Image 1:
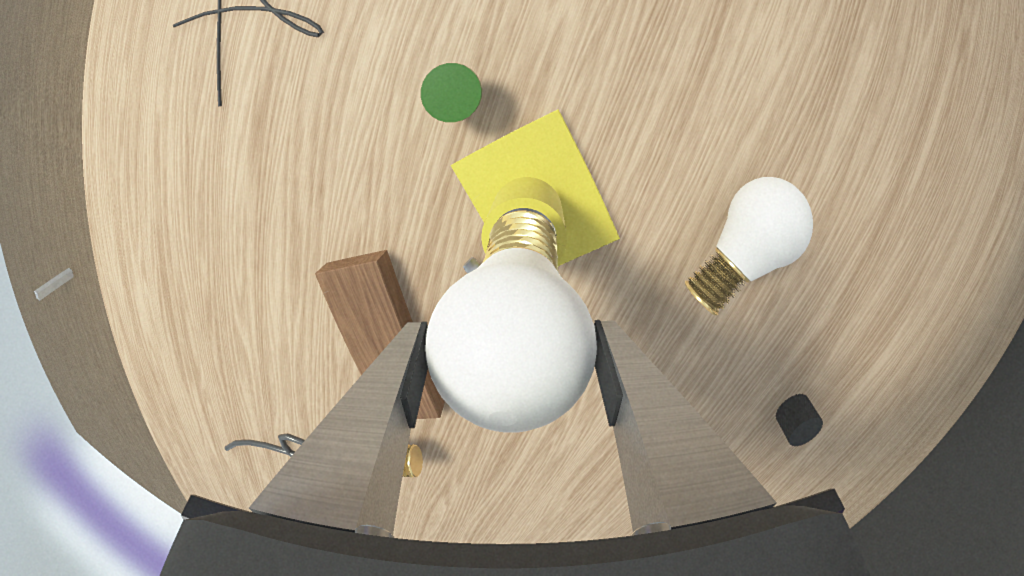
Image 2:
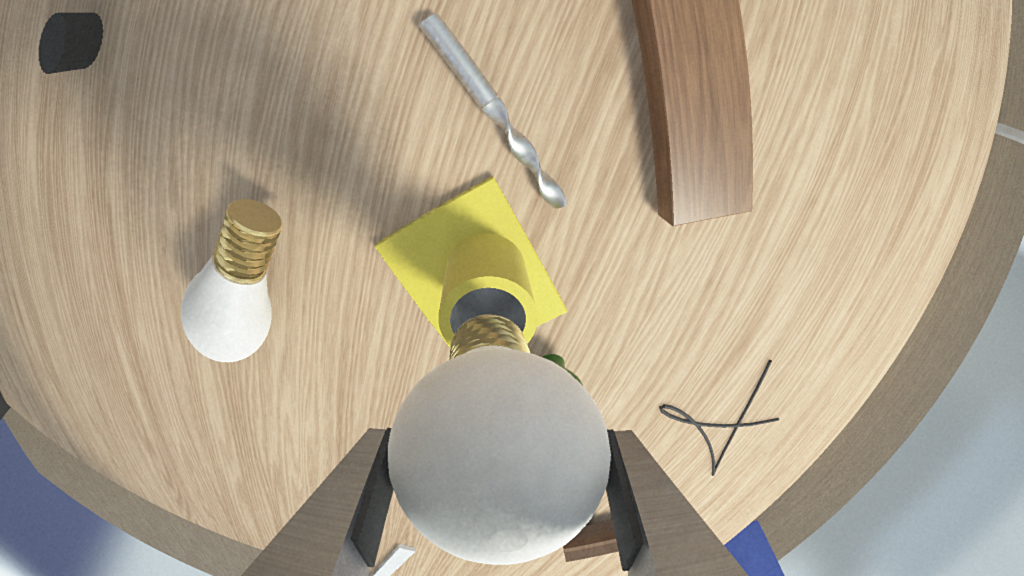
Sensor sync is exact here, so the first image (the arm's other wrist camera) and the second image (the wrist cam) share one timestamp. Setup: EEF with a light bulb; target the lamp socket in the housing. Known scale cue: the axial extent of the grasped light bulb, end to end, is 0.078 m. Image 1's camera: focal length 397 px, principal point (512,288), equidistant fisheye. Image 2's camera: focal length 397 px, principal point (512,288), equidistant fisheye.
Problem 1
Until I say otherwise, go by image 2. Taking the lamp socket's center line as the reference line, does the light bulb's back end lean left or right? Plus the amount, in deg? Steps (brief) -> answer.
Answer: Leading end at (488,348)
50 mm back along its center line: (497,442)
If it were straight, that would be at (495,472)
The difference has a component of 4.0 px right
At about 4.37 px/mm, that's 4.0 / 4.37 = 0.9 mm
Its back end leans asin(0.9 / 50) = 1° that way, so its leading end points left
Answer: Right, 1 degree
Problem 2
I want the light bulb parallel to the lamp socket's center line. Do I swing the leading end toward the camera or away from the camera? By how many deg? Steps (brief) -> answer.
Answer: If it were straight, the light bulb would be seen about 37° from end-on
It's seen about 25° from end-on
Its back end leans 37 - 25 = 12° toward the camera, so its leading end points away from the camera
Answer: Toward, 12 degrees
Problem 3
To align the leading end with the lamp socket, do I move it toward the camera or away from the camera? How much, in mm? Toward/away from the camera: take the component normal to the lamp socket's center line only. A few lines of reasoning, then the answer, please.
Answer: Image 2: leading end at (488,348), lamp socket at (488,321)
Image 1: leading end at (523,238), lamp socket at (523,239)
Let g be the gap along the axis, d the offset away from image 2's camera, and s the offset to the right in image 2
s ≈ -0.3 mm
In image 2 it looks 9.2 mm out along the axis: 0.54 g + 0.84 d = 9.2
In image 1 it looks -0.3 mm out along the axis: 0.35 g - 0.93 d + 0.11 s = -0.3
Solving: g = 10.5 mm, d = 4.2 mm
Answer: Toward, 4.2 mm
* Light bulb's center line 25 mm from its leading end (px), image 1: (518,279)
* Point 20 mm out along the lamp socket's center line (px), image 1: (521,258)
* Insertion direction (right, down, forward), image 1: [0.07, -0.46, 0.88]
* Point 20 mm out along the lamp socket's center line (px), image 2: (489,356)
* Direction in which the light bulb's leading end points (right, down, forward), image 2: [-0.09, -0.28, 0.96]
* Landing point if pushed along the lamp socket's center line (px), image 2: (487,331)
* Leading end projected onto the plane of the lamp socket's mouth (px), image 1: (524,229)
